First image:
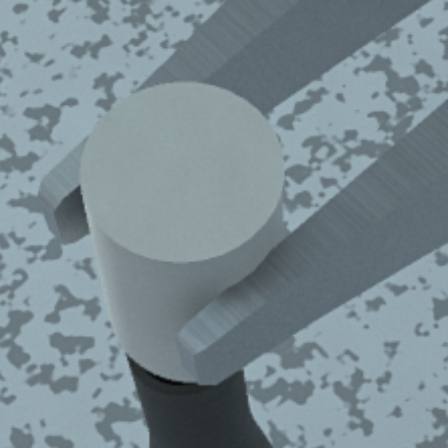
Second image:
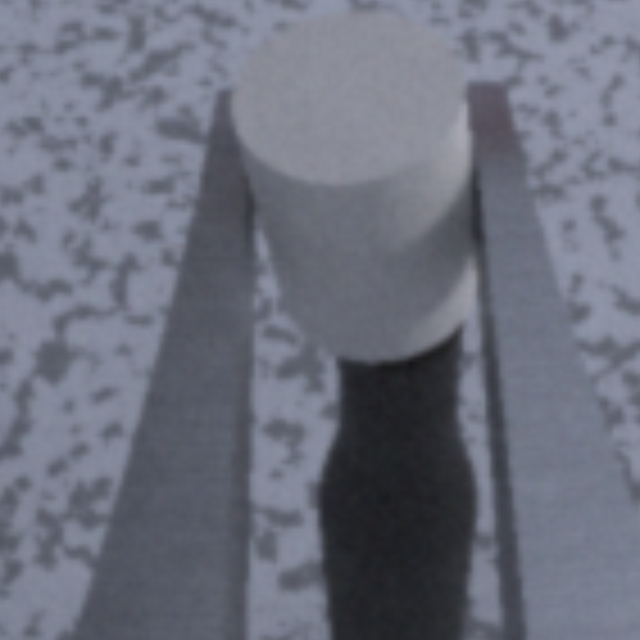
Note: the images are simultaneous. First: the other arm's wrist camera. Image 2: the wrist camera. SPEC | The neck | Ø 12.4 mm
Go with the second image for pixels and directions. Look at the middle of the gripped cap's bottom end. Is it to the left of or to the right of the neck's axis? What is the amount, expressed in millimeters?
2 mm left
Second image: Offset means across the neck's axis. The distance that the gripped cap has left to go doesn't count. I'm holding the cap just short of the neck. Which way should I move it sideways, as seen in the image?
Right.
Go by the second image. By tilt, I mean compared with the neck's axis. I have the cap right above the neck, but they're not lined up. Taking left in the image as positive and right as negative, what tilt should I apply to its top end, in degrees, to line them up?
-5.1°
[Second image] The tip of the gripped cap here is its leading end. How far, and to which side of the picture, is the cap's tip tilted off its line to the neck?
5.1° to the right
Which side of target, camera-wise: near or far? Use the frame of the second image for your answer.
Near.
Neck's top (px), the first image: (181, 343)
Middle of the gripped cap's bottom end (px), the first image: (195, 303)
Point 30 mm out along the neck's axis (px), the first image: (145, 186)
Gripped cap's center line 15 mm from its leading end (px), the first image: (188, 231)
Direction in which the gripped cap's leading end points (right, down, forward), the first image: [0.01, 0.33, 0.94]
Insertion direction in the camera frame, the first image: [0.07, 0.39, 0.92]
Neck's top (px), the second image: (399, 318)
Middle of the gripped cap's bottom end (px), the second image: (379, 279)
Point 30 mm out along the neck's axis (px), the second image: (400, 118)
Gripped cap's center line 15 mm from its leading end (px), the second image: (362, 180)
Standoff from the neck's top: 9 mm
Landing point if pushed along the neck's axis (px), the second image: (380, 332)
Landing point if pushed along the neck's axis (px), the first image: (203, 345)
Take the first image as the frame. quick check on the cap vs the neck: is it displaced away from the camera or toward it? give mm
toward the camera, 1 mm
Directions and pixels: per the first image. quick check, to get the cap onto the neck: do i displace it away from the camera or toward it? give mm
away from the camera, 1 mm
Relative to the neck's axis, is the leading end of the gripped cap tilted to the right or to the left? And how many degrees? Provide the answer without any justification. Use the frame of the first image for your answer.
2.6° left
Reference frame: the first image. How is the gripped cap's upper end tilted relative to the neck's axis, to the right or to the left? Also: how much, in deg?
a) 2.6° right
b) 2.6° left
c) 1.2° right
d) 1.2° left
a
